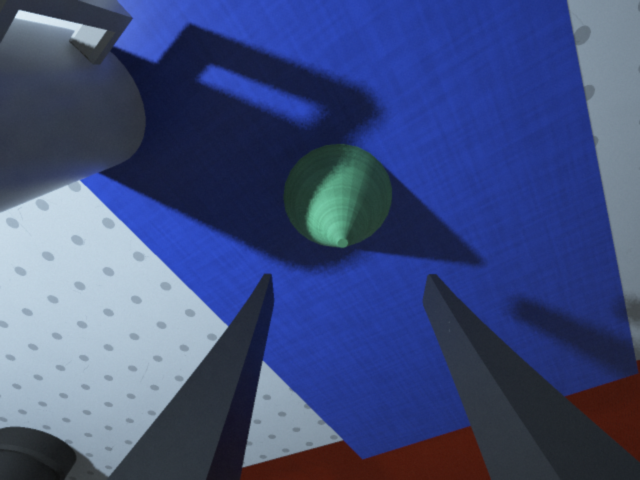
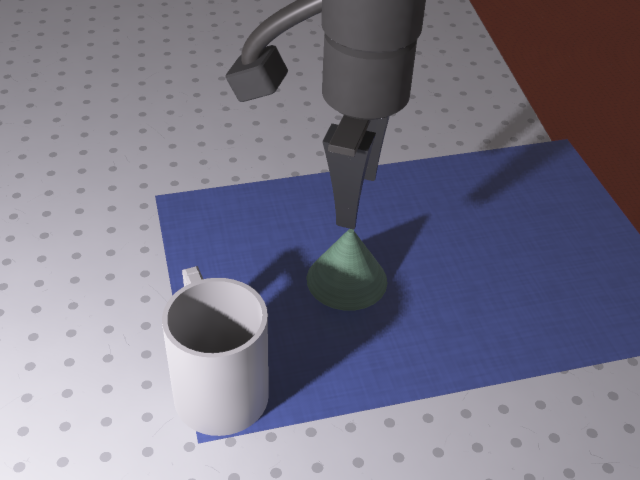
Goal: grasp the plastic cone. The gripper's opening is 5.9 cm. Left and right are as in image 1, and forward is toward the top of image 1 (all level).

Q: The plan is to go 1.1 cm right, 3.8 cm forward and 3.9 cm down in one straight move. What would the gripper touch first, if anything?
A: Nothing
